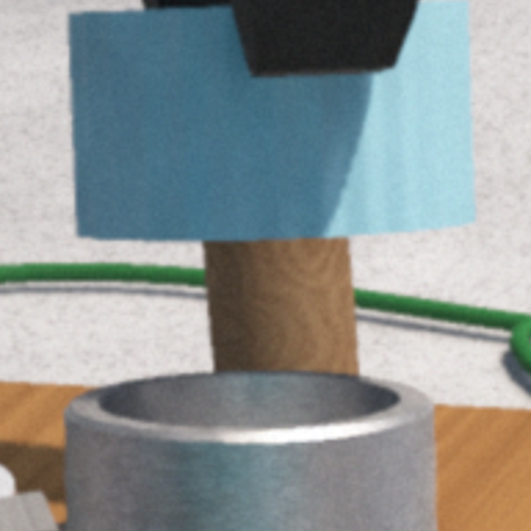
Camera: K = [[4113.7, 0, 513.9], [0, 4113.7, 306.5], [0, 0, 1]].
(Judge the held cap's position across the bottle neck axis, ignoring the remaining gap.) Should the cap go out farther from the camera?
No
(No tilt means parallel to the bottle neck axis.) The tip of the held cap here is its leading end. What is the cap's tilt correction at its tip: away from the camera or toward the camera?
The tip needs 5° away from the camera.
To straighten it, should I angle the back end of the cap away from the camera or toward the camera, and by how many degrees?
Toward the camera, 5 degrees
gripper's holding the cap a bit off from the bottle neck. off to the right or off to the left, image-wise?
to the right
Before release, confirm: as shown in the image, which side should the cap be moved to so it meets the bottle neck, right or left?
Left
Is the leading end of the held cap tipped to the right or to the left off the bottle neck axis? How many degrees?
1° right
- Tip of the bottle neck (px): (249, 400)
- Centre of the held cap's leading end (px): (276, 228)
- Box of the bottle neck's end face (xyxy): [71, 370, 426, 432]
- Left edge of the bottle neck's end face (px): (71, 403)
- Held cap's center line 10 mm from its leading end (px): (273, 154)
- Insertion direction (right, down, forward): [0.01, 0.99, 0.15]
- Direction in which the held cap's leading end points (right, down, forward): [0.03, 1.00, 0.07]
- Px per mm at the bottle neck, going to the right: 7.8
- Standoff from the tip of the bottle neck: 18.7 mm
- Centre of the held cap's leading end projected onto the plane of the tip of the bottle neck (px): (278, 365)
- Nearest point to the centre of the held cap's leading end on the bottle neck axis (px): (247, 256)
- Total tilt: 5°
